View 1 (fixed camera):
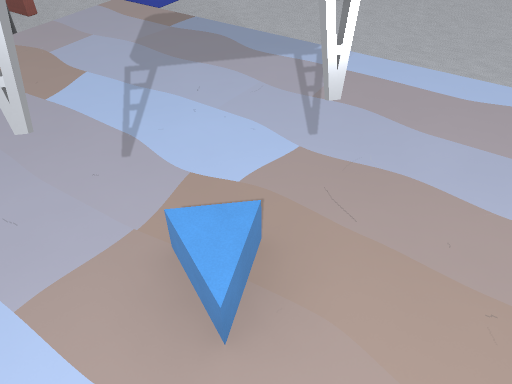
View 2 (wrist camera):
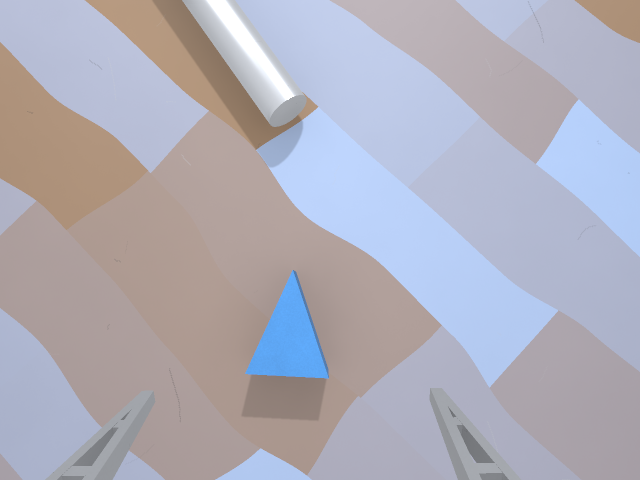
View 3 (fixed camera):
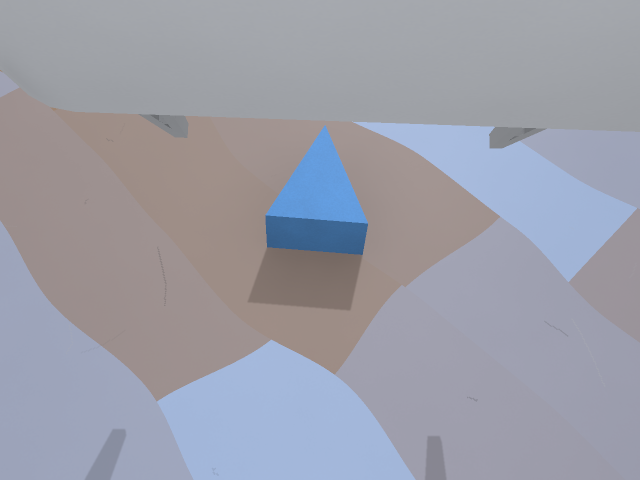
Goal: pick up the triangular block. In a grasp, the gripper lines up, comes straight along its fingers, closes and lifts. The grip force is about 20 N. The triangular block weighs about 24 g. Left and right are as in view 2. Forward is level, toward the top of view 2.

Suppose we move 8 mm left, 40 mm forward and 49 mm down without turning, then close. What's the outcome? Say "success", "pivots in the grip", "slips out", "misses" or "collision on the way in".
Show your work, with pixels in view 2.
Open fingertips: (184, 292) and (386, 290)
Their height above the table: 21 mm
Way in: clear.
The fingers overlap it by 4 mm from their tips.
Width at the pads: 11 mm
Once gripped, the pads press on it about 25° from head-on.
Weight: about 24 g
Center of mass: (290, 337)
The pads can hold that.
Answer: success

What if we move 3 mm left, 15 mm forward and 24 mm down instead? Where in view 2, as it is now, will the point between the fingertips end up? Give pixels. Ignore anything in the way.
(289, 346)

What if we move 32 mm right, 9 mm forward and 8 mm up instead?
(377, 375)
